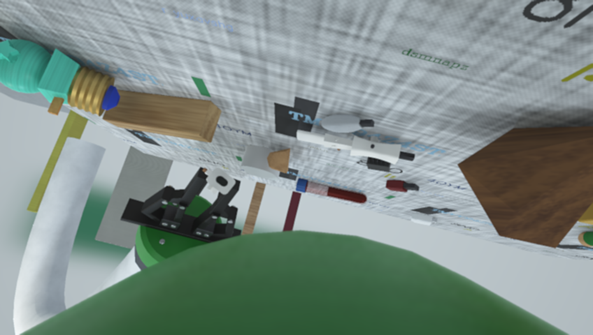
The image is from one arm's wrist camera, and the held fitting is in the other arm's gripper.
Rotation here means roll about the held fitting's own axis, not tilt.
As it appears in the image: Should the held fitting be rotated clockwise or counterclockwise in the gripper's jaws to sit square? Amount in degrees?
counterclockwise, 19°

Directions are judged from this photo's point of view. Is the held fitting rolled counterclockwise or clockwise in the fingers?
clockwise
